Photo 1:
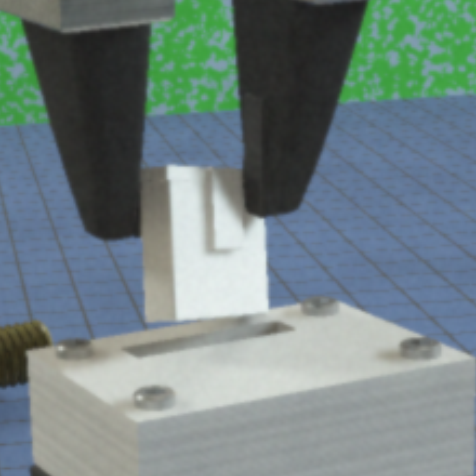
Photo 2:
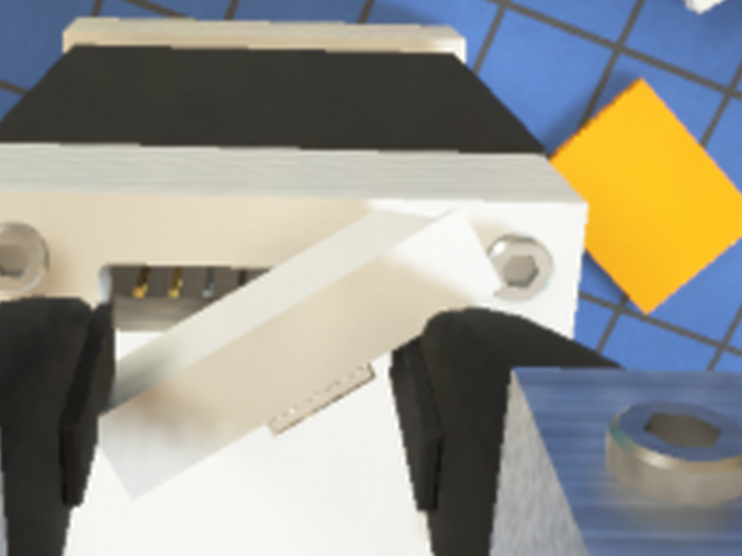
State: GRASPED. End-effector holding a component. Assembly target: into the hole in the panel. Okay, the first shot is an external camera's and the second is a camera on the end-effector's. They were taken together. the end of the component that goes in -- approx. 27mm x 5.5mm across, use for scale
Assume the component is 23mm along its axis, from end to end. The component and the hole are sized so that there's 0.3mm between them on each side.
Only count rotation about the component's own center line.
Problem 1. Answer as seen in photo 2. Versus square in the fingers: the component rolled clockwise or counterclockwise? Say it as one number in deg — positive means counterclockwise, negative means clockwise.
30.7
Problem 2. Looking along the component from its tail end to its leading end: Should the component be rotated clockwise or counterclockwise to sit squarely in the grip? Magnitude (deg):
clockwise, 30.7 degrees
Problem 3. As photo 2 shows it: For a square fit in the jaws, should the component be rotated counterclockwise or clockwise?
clockwise
